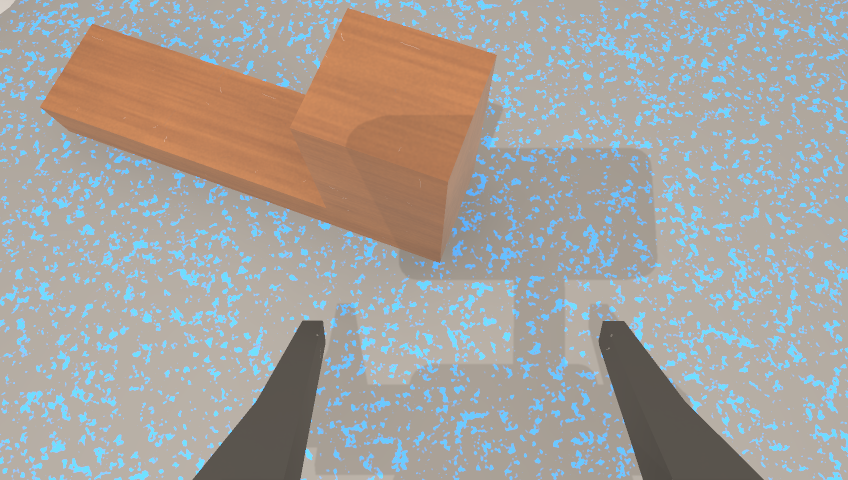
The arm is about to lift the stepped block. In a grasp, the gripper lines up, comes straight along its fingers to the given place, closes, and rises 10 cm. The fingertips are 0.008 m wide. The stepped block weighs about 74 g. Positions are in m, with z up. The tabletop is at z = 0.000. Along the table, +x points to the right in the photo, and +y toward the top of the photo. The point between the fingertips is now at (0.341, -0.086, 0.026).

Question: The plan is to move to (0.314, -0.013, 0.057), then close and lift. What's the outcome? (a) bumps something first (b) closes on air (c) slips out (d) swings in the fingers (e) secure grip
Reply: c

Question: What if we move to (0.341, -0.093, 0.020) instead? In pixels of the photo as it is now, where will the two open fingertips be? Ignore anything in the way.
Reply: (326, 358) and (596, 358)

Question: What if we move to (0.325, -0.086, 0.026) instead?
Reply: (259, 330) and (536, 330)
